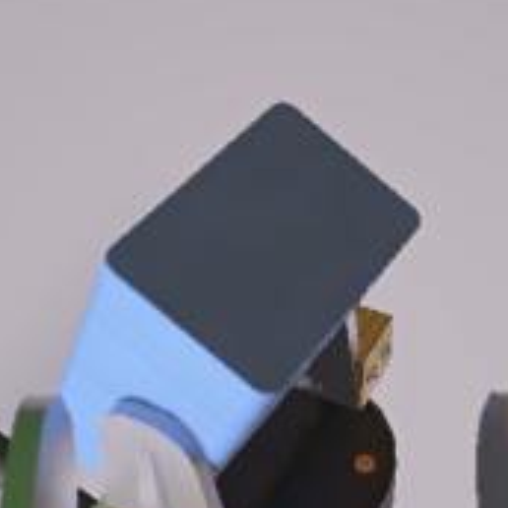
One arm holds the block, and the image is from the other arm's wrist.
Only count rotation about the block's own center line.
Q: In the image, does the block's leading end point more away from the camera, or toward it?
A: Toward
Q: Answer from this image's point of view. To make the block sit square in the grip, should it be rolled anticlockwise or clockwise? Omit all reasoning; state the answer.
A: Anticlockwise
